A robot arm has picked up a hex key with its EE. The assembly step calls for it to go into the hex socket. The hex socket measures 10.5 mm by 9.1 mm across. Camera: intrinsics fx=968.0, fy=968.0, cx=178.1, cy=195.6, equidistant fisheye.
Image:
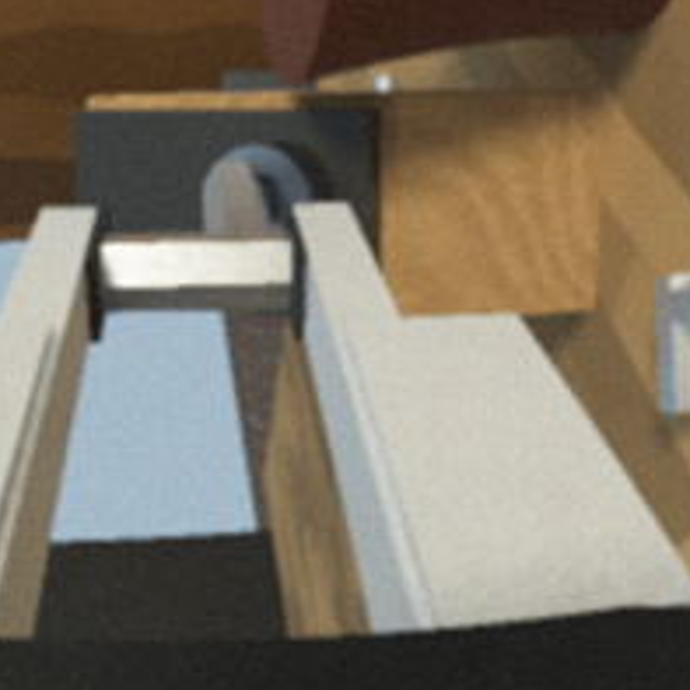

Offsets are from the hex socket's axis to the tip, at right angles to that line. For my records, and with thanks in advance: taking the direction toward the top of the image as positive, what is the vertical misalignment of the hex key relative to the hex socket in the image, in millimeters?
+4 mm
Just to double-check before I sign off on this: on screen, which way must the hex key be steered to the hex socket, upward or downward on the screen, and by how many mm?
Downward, 4 mm
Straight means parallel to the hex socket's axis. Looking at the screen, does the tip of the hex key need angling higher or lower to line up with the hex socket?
Lower
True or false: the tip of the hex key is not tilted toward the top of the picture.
False
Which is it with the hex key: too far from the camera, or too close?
Too far from the camera, 3 mm.
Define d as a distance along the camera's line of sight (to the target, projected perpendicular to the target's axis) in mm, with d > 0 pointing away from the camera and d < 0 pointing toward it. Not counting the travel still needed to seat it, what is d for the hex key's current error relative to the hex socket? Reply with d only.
3
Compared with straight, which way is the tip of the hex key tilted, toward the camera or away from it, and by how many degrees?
Away from the camera, 22.9°
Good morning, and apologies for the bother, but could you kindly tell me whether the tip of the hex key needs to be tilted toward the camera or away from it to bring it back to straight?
Toward
